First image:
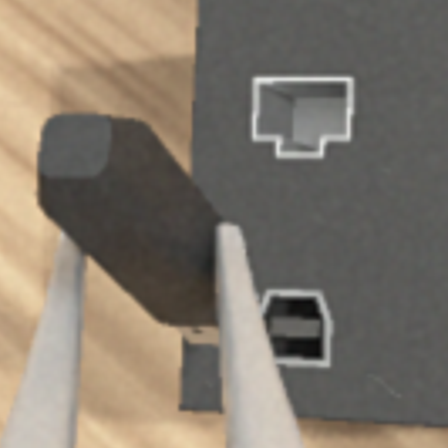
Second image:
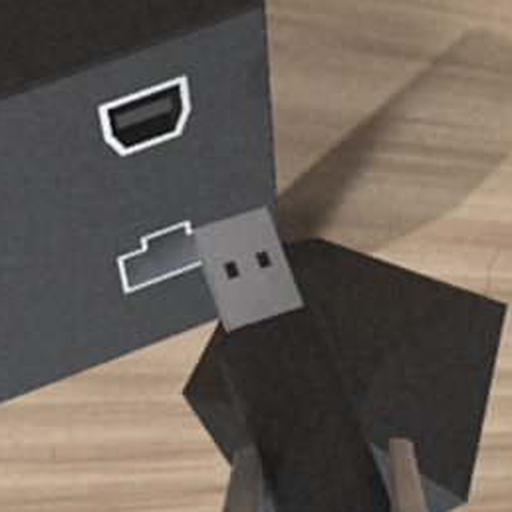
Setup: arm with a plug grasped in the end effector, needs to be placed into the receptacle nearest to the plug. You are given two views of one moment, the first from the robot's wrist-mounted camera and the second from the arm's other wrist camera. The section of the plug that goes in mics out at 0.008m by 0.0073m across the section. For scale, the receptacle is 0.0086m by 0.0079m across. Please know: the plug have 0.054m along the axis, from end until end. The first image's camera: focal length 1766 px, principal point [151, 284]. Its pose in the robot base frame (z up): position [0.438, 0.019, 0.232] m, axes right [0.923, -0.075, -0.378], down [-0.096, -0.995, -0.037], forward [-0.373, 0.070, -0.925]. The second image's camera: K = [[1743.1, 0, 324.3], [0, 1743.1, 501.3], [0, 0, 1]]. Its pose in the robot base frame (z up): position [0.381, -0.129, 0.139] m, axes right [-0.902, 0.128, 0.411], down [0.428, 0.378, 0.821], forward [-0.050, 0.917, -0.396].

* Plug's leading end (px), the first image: [228, 315]
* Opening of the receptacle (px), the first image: [292, 327]
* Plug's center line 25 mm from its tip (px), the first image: [166, 247]
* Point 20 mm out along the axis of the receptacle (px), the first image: [239, 325]
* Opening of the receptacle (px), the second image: [146, 118]
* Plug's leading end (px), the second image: [228, 227]
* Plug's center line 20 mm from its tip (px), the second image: [292, 399]
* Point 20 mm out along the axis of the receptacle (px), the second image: [217, 257]
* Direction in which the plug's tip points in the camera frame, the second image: [-0.34, -0.93, 0.15]
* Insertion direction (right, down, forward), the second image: [-0.41, -0.82, 0.40]
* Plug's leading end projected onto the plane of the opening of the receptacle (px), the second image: [171, 115]
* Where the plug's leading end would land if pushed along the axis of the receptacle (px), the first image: [271, 317]

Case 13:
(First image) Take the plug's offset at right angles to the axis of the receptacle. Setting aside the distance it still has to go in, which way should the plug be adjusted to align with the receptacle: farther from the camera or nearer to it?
Nearer

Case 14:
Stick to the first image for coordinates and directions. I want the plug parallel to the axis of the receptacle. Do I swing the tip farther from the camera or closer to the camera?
Closer

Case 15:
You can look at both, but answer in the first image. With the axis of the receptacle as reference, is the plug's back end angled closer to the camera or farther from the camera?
Closer

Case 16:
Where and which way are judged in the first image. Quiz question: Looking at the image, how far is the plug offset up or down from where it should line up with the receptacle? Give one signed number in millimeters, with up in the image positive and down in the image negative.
+1.1 mm
